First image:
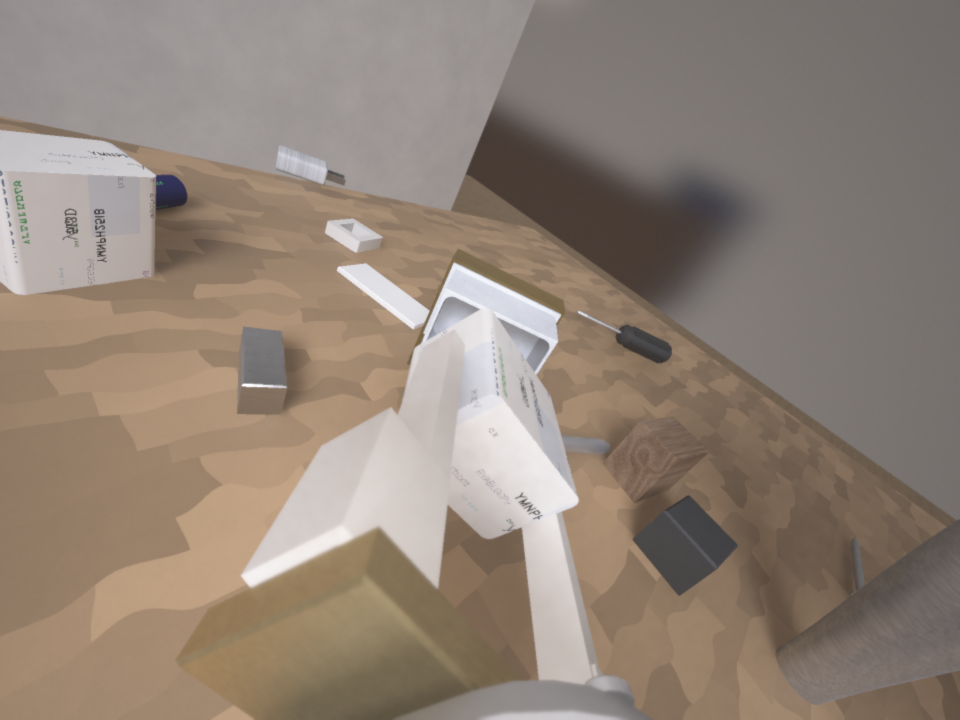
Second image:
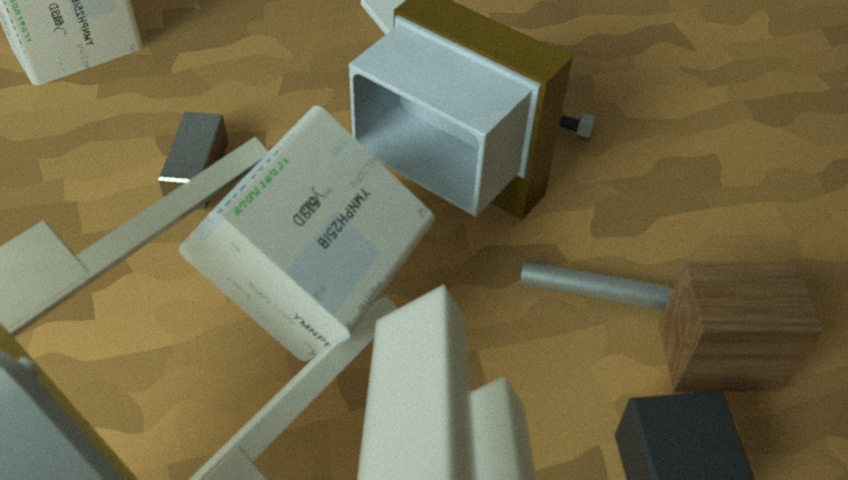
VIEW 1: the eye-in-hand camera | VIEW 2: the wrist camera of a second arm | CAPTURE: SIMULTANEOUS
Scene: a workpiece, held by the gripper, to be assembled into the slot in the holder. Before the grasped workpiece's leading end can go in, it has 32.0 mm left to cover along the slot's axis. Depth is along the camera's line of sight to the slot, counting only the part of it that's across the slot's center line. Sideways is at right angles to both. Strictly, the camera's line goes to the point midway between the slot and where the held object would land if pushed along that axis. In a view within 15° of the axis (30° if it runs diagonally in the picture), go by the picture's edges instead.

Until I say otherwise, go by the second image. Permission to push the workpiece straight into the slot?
Not yet. Tilt the workpiece's back end 6 deg toward the top of the picture and 5 deg away from the viewer, pivoting on its leading end. Twist it 33 deg anticlockwise, as seen from its back end. Shift the workpiece 3.1 mm toward the bottom of the picture and 6.6 mm away from the viewer. Then guide it straight in.
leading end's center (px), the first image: [485, 376]
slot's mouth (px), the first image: [484, 350]
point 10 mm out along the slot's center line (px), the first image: [481, 361]
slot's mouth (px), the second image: [413, 142]
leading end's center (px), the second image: [353, 183]
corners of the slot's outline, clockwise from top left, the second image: [352, 69], [480, 137], [472, 212], [355, 146]
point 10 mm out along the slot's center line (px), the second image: [394, 158]
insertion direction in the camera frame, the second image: [0.60, -0.61, 0.52]
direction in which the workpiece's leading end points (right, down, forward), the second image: [0.48, -0.66, 0.58]
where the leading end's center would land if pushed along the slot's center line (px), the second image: [415, 127]
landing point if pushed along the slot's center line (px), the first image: [492, 338]
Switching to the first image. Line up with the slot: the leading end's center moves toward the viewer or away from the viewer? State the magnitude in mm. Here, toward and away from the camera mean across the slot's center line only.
away, 6.8 mm
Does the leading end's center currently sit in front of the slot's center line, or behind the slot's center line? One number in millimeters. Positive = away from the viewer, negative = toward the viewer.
-6.8
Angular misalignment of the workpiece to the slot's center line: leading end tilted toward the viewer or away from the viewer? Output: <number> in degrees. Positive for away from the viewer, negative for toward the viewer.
-1
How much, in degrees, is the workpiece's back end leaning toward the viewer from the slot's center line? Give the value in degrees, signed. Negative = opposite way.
-1
